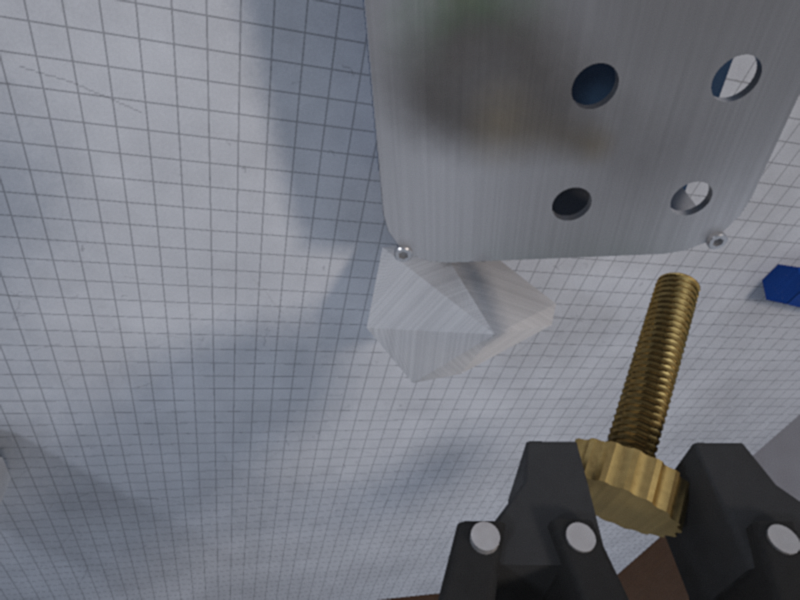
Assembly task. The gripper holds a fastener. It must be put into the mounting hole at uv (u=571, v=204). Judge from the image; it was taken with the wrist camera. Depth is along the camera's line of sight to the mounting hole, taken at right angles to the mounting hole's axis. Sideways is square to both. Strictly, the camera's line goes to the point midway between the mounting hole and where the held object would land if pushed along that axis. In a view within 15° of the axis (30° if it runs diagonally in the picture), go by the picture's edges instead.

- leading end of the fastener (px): [678, 284]
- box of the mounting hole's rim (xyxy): [551, 187, 591, 220]
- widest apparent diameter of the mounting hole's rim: 41 px
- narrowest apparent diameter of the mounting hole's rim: 31 px
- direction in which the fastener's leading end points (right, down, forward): [0.46, -0.77, 0.45]
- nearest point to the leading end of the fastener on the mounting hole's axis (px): [606, 284]
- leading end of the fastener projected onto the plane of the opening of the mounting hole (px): [631, 203]

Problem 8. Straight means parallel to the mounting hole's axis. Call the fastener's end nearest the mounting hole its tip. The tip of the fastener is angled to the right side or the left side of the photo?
It is angled to the right side.

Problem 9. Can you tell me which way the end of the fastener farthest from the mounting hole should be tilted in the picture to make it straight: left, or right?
Right

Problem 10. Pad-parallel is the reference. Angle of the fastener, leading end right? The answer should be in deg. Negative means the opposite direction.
+27
